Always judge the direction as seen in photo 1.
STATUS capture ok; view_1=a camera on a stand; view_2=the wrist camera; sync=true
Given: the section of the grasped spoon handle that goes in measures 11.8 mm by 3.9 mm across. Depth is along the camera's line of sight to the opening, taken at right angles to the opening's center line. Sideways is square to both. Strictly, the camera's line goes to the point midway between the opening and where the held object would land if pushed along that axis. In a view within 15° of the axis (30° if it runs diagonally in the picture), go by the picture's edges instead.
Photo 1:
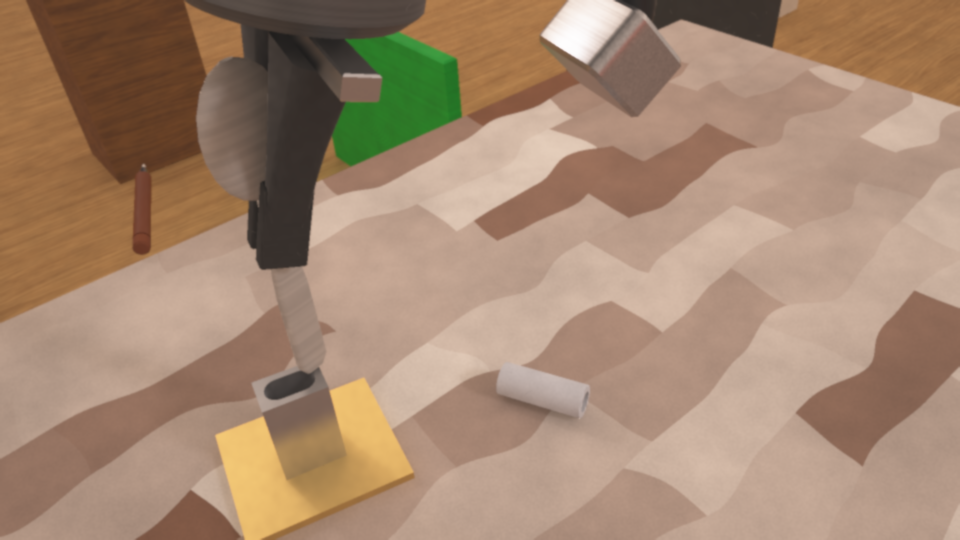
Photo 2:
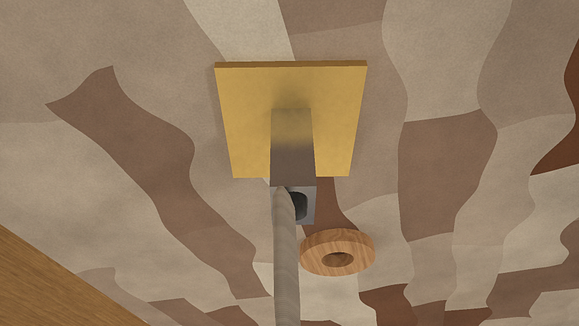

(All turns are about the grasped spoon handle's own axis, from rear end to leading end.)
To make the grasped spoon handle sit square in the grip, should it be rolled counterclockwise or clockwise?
clockwise
